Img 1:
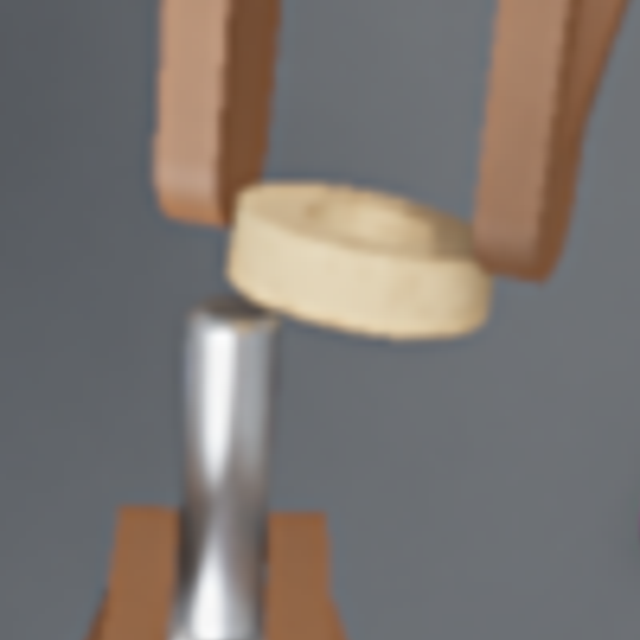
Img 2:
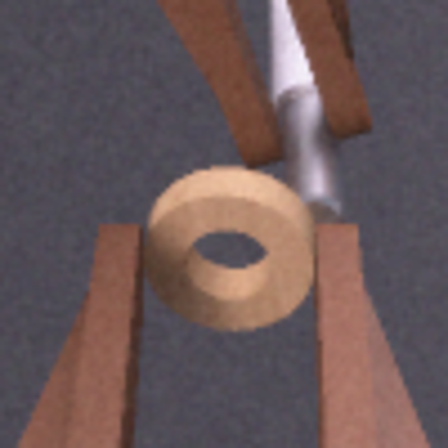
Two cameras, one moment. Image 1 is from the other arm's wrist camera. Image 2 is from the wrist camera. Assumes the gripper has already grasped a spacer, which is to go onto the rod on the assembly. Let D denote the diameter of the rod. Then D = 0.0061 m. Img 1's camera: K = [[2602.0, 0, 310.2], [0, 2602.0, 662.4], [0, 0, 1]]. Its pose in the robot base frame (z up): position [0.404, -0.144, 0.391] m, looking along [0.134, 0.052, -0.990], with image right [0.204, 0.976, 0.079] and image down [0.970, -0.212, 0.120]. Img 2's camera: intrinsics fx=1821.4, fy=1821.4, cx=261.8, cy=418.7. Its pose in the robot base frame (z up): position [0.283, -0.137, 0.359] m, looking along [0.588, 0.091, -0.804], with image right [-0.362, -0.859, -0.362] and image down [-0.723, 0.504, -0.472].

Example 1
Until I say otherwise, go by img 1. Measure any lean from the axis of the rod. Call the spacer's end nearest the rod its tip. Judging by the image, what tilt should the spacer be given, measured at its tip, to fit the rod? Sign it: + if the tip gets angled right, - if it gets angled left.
7°

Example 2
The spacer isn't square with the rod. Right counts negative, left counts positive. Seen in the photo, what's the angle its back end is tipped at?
-7°

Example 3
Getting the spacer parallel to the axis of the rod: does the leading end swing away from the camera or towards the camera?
away

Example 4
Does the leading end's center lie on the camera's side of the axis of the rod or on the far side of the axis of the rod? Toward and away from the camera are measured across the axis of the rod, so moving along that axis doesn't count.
camera's side

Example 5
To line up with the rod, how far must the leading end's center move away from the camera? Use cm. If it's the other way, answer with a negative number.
0.27
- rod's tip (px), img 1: (235, 308)
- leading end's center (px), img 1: (356, 295)
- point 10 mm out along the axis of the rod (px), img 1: (242, 160)
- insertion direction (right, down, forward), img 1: [-0.06, 0.87, 0.49]
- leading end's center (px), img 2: (232, 235)
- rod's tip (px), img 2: (315, 223)
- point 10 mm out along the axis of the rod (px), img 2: (317, 274)
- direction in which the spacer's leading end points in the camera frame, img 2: [0.08, -0.69, 0.72]
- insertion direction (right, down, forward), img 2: [0.00, -0.58, 0.82]
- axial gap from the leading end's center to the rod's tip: 0.25 cm
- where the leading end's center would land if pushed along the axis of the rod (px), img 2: (232, 222)
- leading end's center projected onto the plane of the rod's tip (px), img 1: (354, 331)

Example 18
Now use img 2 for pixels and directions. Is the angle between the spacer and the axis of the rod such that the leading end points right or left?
right

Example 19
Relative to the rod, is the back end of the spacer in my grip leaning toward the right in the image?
No
